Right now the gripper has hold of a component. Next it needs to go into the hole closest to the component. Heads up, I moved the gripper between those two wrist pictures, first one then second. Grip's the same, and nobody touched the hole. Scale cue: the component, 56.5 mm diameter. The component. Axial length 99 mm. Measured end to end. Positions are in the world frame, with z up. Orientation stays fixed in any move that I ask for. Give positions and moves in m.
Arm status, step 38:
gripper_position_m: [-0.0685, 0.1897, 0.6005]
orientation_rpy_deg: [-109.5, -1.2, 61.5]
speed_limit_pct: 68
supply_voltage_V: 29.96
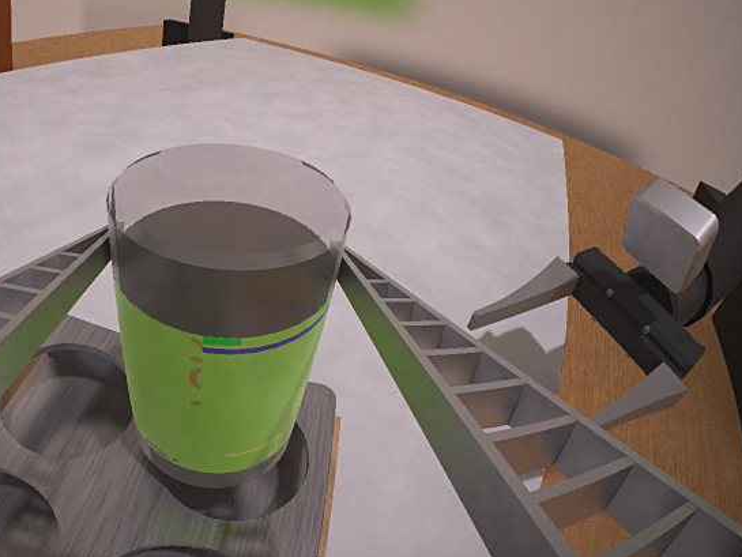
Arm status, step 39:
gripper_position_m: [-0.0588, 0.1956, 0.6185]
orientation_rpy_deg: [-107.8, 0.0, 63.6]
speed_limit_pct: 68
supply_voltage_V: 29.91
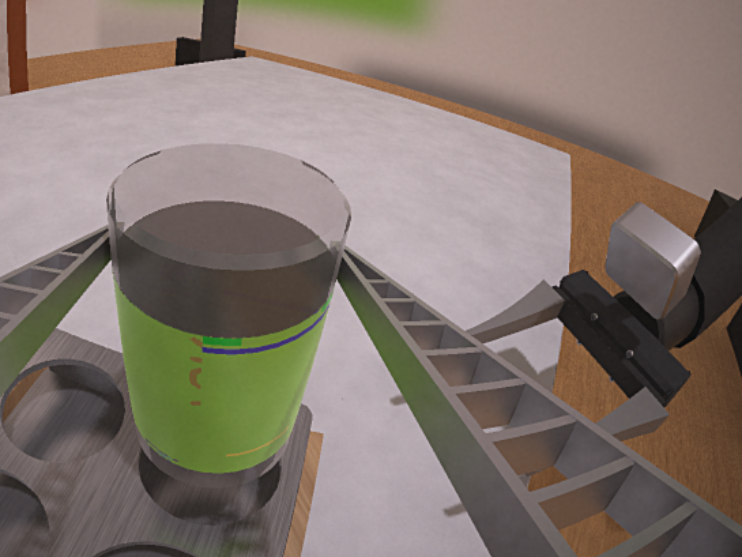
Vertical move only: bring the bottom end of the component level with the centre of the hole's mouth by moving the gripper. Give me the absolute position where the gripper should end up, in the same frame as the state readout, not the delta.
[-0.0588, 0.1956, 0.5868]

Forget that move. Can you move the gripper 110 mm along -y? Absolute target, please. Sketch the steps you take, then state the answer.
Now at [-0.0588, 0.1956, 0.6185]
Move by [0.0000, -0.1100, 0.0000]
x: -0.0588 + 0.0000 = -0.0588
y: 0.1956 - 0.1100 = 0.0856
z: 0.6185 + 0.0000 = 0.6185
=> [-0.0588, 0.0856, 0.6185]

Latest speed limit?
68%
